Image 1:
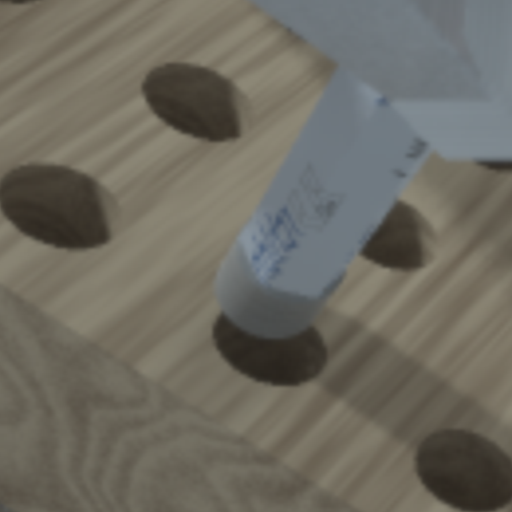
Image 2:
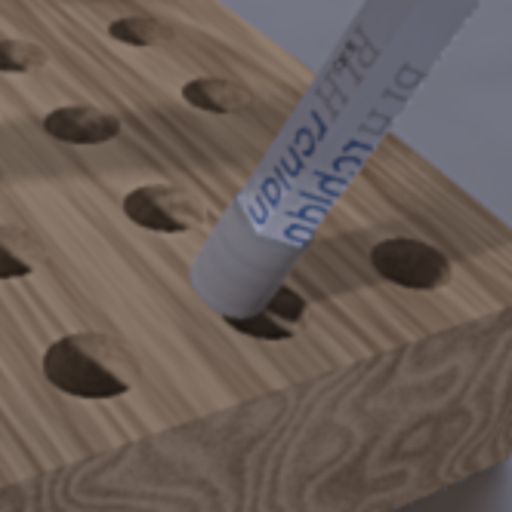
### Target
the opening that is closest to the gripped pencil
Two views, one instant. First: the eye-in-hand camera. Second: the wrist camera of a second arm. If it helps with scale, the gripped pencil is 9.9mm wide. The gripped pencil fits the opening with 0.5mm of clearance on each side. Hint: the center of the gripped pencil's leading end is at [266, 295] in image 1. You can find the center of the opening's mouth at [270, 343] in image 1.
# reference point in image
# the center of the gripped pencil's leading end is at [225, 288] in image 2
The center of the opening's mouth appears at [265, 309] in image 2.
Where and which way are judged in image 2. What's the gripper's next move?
Tilt the gripped pencil's tail end 18° left and 9° away from the camera, pivoting on its leading end. Shift the gripped pencil 4.9 mm right and 0.8 mm towards the camera. Then slide it straight in.
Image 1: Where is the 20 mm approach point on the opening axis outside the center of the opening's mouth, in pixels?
[326, 222]
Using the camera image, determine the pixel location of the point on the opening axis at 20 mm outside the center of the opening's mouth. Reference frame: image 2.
[291, 165]
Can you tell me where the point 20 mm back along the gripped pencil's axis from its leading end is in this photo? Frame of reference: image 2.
[302, 176]
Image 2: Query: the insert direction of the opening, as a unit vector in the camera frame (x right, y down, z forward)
[-0.10, 0.74, 0.67]
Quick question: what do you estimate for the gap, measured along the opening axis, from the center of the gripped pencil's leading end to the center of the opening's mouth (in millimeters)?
1.5
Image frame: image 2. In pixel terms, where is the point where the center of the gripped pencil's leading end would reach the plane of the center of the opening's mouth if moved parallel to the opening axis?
[224, 298]
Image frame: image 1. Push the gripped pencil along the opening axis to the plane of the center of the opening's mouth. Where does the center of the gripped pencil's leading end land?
[262, 304]
